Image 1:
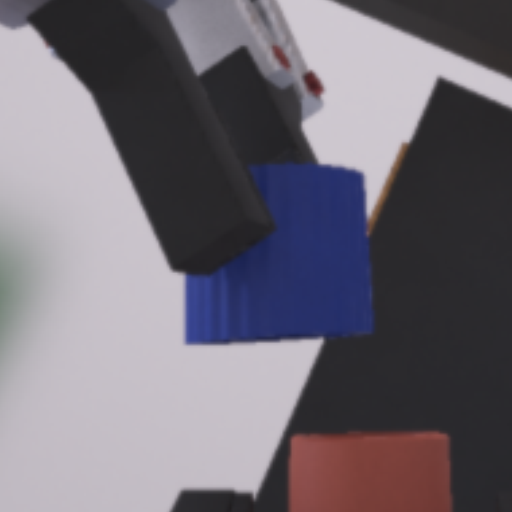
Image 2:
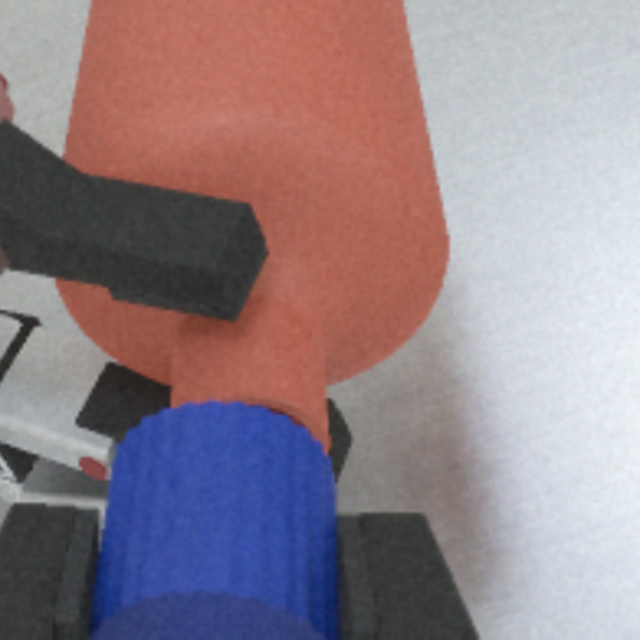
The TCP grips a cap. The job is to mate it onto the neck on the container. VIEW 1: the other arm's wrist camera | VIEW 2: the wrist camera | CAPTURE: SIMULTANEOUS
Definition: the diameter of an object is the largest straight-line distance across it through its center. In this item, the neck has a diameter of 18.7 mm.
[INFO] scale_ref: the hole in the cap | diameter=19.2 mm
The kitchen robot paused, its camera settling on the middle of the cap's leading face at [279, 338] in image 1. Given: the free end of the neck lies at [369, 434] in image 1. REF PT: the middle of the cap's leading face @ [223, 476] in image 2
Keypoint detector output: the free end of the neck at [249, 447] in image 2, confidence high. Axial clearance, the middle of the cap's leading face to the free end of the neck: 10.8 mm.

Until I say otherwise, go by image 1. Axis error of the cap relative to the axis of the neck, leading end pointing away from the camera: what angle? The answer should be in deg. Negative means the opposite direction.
1
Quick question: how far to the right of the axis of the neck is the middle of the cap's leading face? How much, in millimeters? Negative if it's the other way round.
-11
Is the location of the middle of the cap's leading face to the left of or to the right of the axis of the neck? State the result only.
Left
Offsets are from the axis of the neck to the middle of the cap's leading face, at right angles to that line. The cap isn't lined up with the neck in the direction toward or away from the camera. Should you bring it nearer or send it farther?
Nearer
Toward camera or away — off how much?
1 mm away from the camera.
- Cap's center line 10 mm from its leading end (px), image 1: [278, 254]
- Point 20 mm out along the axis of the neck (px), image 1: [367, 259]
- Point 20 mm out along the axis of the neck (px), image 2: [250, 625]
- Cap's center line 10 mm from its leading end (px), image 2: [217, 569]
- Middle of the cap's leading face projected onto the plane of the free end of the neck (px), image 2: [224, 387]
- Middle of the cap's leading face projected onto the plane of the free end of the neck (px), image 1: [277, 436]
